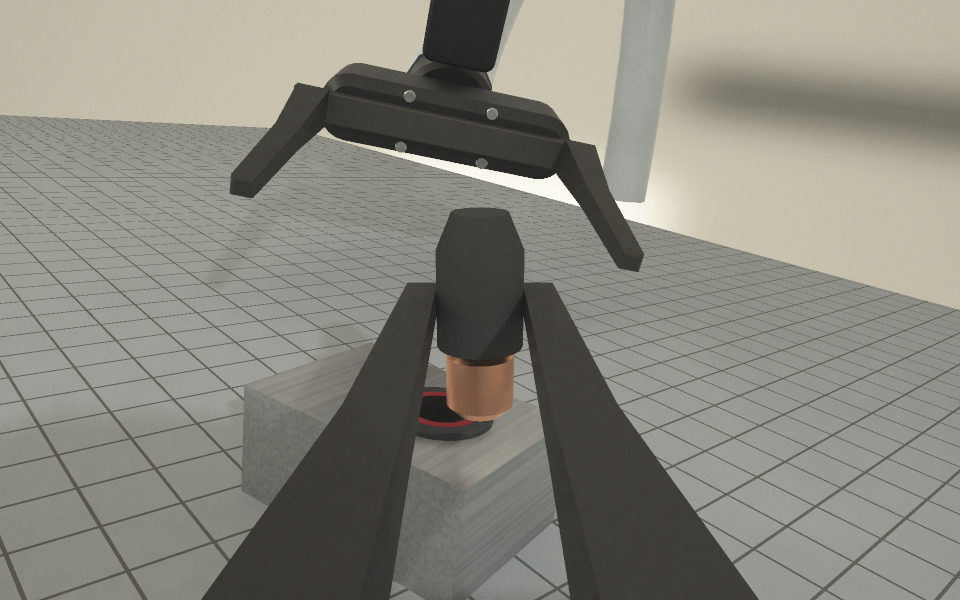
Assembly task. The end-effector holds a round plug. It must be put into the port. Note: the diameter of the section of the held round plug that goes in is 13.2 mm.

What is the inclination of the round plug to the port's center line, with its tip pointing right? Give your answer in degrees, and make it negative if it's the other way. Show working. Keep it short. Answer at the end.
Tip at (480, 410)
30 mm back along its center line: (480, 263)
If it were straight, that would be at (499, 265)
The difference has a component of 19.2 px left
At about 5.37 px/mm, that's 19.2 / 5.37 = 3.6 mm
Its upper end leans asin(3.6 / 30) = 7° that way, so its tip points right
Final answer: 7
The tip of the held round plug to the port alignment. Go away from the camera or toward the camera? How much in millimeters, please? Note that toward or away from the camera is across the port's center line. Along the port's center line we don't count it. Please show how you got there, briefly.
Tip at (480, 410), port at (440, 408)
Gap along the axis ≈ 8.0 mm
Pushed straight in, it lands at (475, 447)
Its miss has a component of 33.9 px toward the camera
Scale that way ≈ 2.17 px/mm
Offset = 33.9 / 2.17 = 15.6 mm
Final answer: 15.6 mm away
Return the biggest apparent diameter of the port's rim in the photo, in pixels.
61
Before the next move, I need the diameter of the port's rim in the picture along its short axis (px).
27
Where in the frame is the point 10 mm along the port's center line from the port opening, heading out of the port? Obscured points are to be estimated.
(445, 366)
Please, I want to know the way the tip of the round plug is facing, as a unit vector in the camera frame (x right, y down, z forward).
[0.00, 0.96, 0.29]
